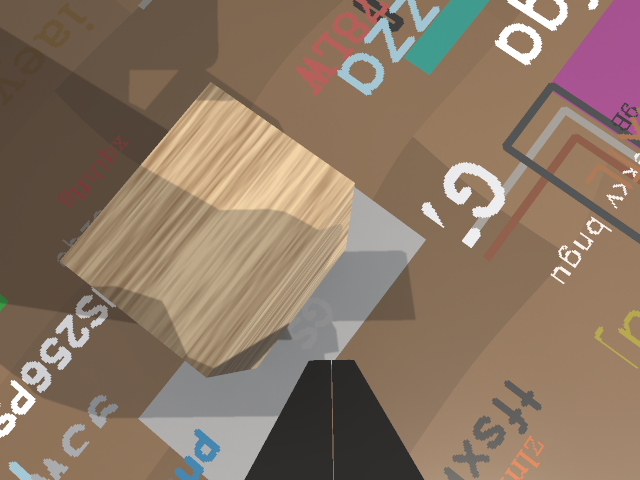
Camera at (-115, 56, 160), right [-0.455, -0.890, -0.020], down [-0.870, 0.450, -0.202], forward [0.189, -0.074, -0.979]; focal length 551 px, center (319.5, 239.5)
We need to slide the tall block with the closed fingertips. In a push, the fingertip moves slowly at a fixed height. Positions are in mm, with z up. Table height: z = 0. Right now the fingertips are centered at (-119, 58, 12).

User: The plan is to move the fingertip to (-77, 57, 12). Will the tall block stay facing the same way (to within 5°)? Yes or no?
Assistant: No

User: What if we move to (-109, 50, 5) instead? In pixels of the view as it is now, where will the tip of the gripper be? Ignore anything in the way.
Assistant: (341, 321)

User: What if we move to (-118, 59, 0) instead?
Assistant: (325, 366)
